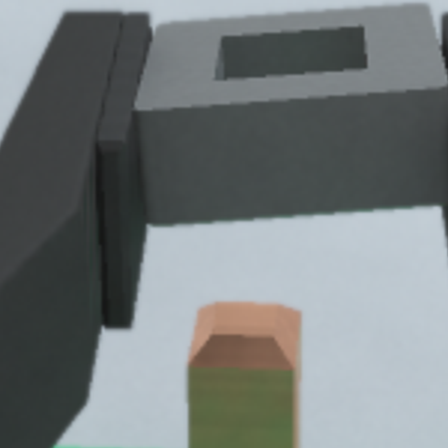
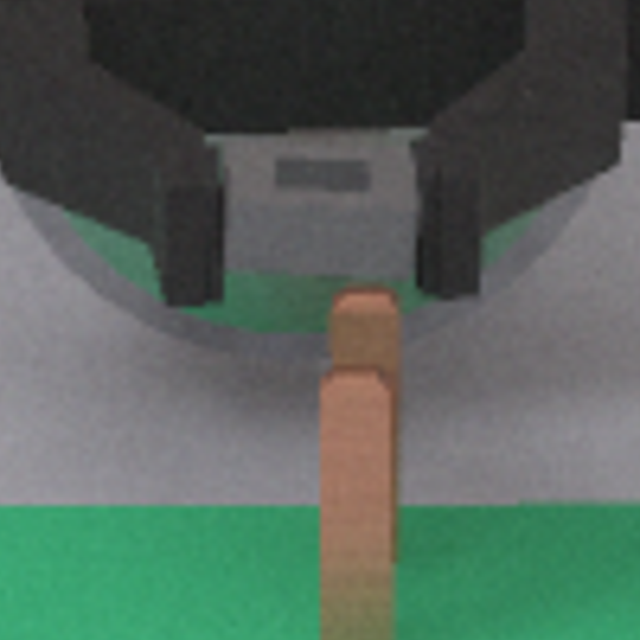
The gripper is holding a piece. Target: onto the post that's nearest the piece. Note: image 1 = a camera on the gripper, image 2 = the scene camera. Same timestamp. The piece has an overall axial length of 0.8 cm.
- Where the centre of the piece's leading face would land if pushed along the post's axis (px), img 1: [300, 332]
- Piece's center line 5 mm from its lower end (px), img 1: [295, 93]

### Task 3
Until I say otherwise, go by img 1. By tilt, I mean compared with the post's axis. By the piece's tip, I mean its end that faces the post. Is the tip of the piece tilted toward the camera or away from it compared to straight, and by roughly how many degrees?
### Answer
Toward the camera, 7°

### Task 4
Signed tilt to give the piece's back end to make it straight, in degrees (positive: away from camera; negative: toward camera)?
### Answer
-7°
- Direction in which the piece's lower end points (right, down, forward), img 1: [0.08, 0.97, 0.23]
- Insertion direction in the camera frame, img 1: [0.00, 0.94, 0.34]
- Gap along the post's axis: 13.4 mm
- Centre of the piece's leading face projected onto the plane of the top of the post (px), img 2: [317, 367]
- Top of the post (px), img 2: [355, 370]

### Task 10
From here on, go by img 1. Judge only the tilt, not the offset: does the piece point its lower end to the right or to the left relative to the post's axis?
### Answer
Right

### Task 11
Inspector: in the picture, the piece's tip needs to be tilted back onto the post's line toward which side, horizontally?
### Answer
Left

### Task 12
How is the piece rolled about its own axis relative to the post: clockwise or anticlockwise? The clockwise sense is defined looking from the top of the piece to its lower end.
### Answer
Anticlockwise

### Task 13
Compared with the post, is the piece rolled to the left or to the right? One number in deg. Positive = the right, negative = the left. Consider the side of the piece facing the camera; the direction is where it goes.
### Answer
3
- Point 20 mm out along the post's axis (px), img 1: [242, 64]

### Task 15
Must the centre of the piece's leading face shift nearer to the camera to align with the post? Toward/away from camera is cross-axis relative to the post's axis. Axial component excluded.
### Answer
No

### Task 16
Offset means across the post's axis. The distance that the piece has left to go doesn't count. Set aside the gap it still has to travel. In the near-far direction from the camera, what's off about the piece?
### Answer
It's too near the camera.
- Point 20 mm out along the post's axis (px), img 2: [354, 187]
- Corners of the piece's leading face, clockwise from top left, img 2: [222, 208], [407, 218], [413, 282], [222, 272]
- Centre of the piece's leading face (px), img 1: [301, 162]
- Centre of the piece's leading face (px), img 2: [316, 245]
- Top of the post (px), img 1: [245, 318]
